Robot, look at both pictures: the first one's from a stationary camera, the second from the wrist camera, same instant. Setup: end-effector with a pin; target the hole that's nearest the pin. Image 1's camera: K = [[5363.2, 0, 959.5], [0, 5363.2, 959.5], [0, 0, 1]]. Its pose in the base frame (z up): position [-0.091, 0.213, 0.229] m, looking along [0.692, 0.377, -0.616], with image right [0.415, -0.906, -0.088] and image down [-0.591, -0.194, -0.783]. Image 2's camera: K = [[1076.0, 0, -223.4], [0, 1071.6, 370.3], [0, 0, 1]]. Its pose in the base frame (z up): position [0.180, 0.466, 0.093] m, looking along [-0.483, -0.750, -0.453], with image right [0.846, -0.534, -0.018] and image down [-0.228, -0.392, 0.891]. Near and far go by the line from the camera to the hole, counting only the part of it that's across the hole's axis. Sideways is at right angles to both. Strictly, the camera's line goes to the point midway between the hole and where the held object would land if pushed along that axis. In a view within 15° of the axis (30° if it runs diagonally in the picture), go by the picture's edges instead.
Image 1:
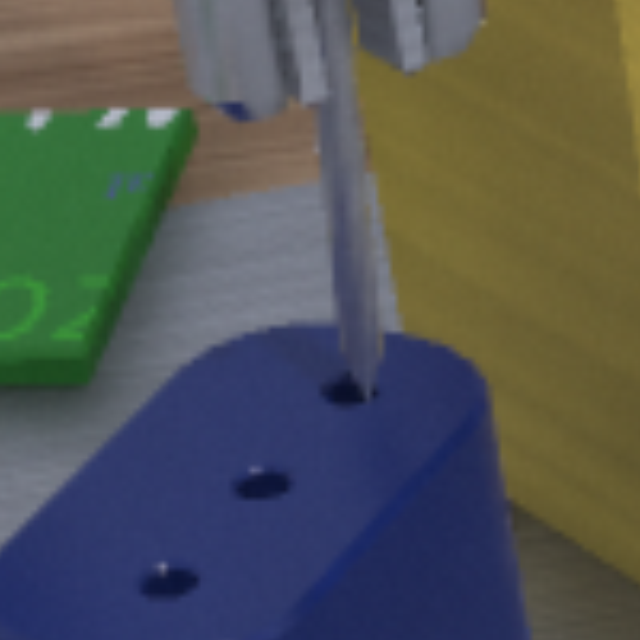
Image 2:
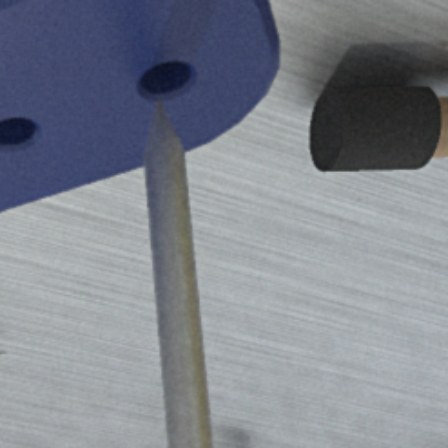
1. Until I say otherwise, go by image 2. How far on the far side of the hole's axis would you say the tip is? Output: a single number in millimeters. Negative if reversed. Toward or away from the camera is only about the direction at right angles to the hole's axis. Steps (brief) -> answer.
Image 2: tip at (158, 102), hole at (166, 81)
Image 1: tip at (367, 398), hole at (352, 388)
Let g be the gap along the axis, d the offset away from image 2's camera, and s the offset to the right in image 2
s ≈ -0.8 mm
In image 2 it looks 1.4 mm out along the axis: 0.77 g + 0.64 d = 1.4
In image 1 it looks -0.8 mm out along the axis: 0.86 g - 0.35 d + 0.38 s = -0.8
Solving: g = 0.2 mm, d = 1.9 mm
So: 1.9
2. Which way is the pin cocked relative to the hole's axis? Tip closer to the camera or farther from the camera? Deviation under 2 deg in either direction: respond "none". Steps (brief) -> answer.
Tip at (158, 102)
20 mm back along its center line: (181, 347)
If it were straight, that would be at (200, 327)
The difference has a component of 19.7 px farther from the camera
At about 6.46 px/mm, that's 19.7 / 6.46 = 3.0 mm
Its tail end leans asin(3.0 / 20) = 9° that way, so its tip points closer to the camera
So: closer
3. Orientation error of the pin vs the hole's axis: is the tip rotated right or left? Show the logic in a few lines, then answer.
Tip at (158, 102)
20 mm back along its center line: (181, 347)
If it were straight, that would be at (200, 327)
The difference has a component of 22.9 px left
At about 15.25 px/mm, that's 22.9 / 15.25 = 1.5 mm
Its tail end leans asin(1.5 / 20) = 4° that way, so its tip points right
So: right
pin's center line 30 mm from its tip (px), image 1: (329, 42)
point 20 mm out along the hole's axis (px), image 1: (304, 132)
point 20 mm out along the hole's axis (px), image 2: (210, 309)
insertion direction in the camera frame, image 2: [0.02, -0.89, 0.45]
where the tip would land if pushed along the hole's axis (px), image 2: (158, 100)
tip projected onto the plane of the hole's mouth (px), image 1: (367, 400)
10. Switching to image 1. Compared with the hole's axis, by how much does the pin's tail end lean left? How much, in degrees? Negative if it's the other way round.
-3
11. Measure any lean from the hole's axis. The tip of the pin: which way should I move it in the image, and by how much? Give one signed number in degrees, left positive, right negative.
-3°
